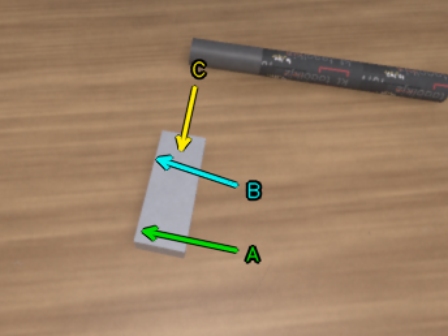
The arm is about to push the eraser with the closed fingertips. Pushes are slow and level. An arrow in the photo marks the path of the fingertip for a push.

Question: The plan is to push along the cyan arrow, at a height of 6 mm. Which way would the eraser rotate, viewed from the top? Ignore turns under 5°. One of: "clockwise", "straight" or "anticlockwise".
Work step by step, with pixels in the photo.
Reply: The push goes from (235, 185) to (158, 159).
In the photo, it goes mostly left.
The center of mass is at (172, 190).
The push's line passes above the center of mass.
Pushing left, above the center of mass, turns it counterclockwise.
Answer: anticlockwise
